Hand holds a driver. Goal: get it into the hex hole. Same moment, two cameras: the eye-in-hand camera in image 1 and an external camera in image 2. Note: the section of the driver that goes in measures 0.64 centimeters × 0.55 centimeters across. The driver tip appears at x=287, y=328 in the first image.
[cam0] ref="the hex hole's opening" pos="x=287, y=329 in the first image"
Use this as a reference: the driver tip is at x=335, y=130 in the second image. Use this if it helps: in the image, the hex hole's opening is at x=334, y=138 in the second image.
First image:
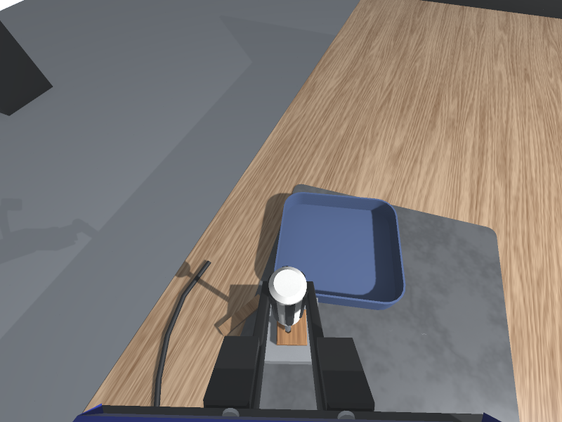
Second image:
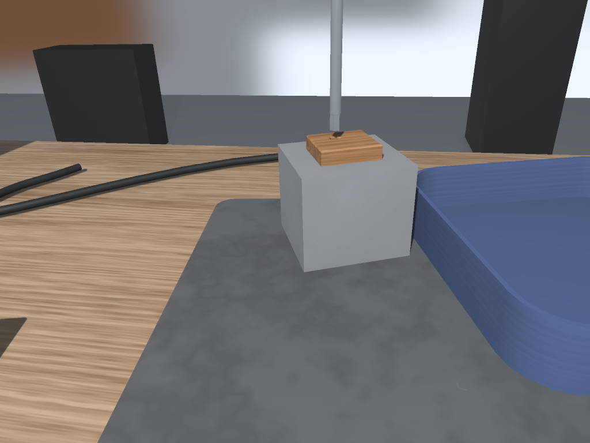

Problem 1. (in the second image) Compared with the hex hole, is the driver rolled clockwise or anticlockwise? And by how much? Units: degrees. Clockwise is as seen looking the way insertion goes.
Can't tell exactly from this view: probably between 26 degrees clockwise and 13 degrees anticlockwise. A closer look or another angle would help.
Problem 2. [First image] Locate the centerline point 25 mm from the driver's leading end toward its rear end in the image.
x=287, y=324
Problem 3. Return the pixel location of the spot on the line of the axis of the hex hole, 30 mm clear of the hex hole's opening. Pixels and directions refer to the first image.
x=287, y=324
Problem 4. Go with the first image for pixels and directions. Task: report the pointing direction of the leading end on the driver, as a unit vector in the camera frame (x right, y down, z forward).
[0.03, 0.54, 0.84]
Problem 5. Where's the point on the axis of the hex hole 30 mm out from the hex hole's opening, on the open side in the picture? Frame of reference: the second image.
x=335, y=85
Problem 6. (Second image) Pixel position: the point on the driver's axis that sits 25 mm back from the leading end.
x=335, y=86
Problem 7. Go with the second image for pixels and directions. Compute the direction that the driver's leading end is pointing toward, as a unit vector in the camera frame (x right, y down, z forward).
[0.02, 0.89, 0.45]
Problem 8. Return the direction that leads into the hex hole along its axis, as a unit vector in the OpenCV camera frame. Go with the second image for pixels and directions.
[0.03, 0.89, 0.45]
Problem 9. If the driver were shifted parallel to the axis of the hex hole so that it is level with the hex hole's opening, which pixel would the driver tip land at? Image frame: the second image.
x=335, y=138
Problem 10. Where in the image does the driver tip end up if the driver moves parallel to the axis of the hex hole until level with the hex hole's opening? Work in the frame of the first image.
x=287, y=329
